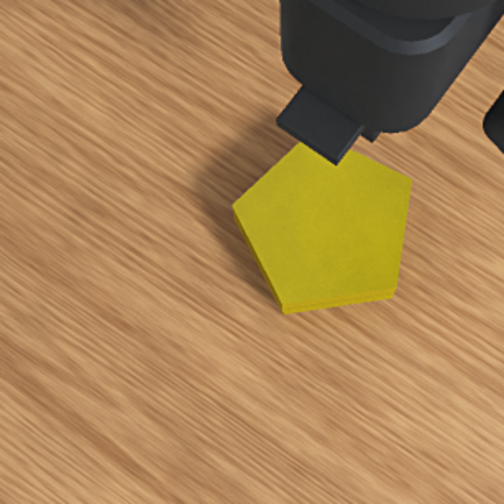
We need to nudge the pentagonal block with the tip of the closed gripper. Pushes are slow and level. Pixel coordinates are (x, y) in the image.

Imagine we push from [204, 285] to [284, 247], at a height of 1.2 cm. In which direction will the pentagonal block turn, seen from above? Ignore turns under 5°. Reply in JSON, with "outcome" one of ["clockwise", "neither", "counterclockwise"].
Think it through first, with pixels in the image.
In the image, it goes mostly right.
The center of mass is at [326, 227].
The push's line passes through the center of mass.
Pushing right, through the center of mass, slides it with almost no turn.
Answer: {"outcome": "neither"}
